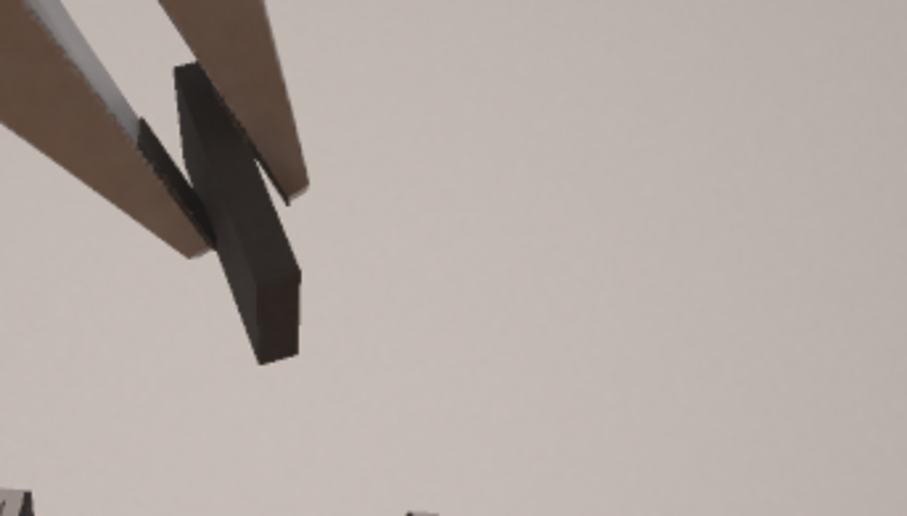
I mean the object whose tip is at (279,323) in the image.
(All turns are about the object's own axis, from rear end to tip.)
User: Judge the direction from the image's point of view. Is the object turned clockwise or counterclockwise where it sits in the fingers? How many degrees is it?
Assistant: clockwise, 25°
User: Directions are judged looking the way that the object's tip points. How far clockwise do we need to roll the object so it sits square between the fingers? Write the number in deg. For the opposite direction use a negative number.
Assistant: 25
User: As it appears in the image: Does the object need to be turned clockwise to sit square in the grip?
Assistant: no
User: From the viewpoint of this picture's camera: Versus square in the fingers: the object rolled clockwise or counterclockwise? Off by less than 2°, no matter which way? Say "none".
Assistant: clockwise
